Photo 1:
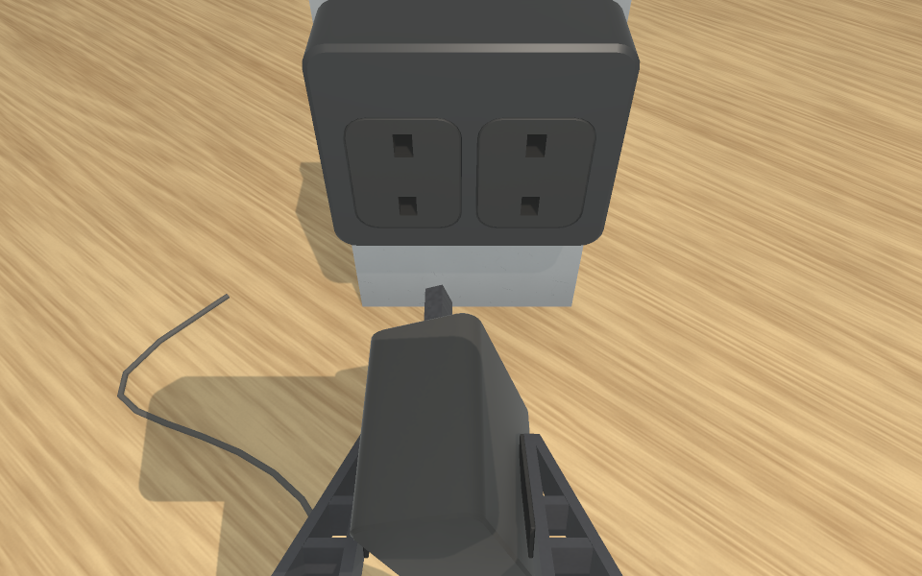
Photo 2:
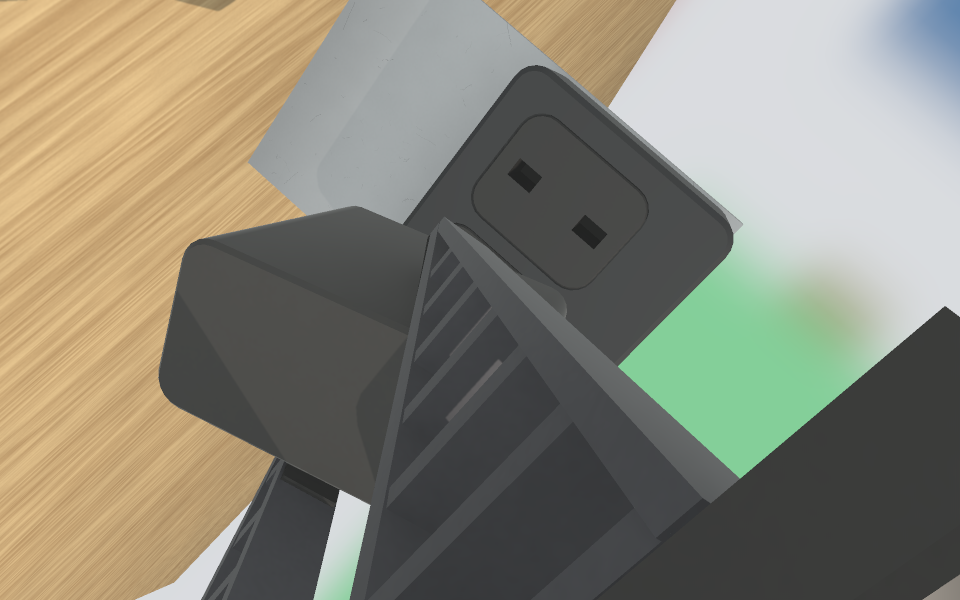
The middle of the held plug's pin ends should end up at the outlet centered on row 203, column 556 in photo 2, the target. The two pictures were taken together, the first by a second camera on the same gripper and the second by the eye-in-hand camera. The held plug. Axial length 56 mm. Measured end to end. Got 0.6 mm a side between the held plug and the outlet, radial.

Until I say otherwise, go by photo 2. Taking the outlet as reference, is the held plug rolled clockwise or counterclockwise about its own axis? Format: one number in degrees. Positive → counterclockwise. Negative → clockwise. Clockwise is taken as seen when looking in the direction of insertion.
19
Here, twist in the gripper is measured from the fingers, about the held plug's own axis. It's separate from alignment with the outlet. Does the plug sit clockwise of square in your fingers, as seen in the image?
No
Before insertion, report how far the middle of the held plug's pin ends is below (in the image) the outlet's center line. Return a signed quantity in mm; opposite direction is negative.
11.5
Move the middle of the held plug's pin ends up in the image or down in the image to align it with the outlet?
up
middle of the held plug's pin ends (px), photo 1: (455, 322)
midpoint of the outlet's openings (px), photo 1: (405, 177)
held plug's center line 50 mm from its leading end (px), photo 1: (454, 536)
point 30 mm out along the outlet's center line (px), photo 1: (399, 252)
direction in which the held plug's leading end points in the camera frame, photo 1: [0.00, -0.75, 0.66]
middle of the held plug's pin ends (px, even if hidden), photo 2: (460, 289)
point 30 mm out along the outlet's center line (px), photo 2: (532, 217)
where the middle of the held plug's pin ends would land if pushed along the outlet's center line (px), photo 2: (521, 246)
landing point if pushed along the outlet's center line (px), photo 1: (456, 176)
